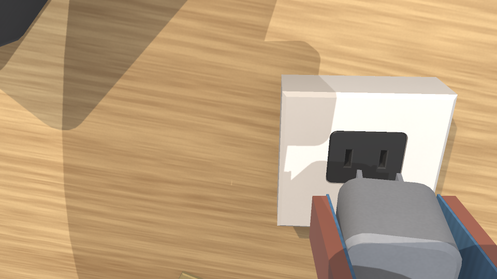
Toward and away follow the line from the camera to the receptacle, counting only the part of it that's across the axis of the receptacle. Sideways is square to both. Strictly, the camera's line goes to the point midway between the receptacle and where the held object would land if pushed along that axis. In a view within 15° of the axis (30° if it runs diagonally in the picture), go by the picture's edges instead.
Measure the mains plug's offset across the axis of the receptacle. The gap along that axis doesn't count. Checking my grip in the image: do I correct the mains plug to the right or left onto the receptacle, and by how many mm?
Left, 1.0 mm

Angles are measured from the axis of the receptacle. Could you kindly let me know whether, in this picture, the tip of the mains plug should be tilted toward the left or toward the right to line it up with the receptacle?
The tip should be tilted toward the left.

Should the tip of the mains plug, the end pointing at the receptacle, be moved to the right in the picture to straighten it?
No
